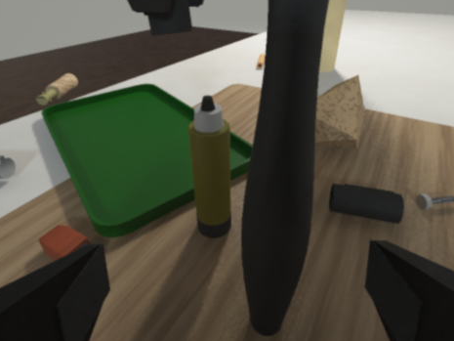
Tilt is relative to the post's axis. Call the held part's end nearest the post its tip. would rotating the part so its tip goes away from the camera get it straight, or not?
yes

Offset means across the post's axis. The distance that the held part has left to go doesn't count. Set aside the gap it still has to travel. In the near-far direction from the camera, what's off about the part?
It's too far from the camera.

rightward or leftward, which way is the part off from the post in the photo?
leftward

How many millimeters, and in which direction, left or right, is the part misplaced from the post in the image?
13.1 mm, left

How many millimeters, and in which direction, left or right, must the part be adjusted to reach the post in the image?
13.1 mm, right

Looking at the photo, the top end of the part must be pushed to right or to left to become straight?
right

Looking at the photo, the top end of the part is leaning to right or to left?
left
